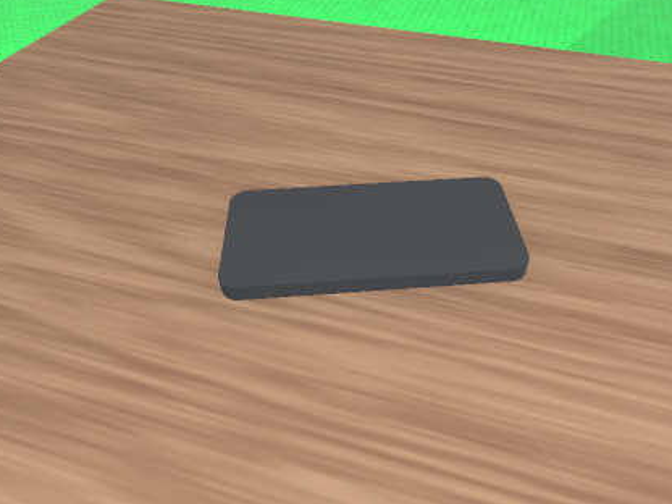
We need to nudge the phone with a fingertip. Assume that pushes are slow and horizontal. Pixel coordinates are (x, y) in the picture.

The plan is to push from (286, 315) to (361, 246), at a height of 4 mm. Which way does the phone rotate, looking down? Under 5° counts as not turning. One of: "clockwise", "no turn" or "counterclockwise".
clockwise
